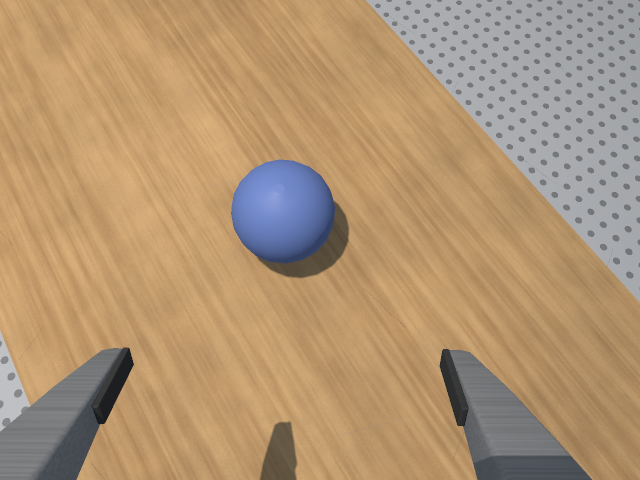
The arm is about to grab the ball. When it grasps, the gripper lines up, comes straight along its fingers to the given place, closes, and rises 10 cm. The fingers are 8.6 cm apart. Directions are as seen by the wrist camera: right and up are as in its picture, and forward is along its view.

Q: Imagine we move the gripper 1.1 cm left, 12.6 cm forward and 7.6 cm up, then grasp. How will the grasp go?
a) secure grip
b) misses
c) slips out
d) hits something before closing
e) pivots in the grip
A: c

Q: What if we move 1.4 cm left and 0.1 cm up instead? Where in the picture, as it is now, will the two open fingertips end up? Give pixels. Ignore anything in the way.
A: (82, 352) and (390, 353)

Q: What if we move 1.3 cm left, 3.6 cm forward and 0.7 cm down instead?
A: (138, 349) and (378, 350)

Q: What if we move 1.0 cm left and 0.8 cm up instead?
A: (95, 328) and (403, 329)

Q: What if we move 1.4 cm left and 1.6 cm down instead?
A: (83, 412) and (391, 414)
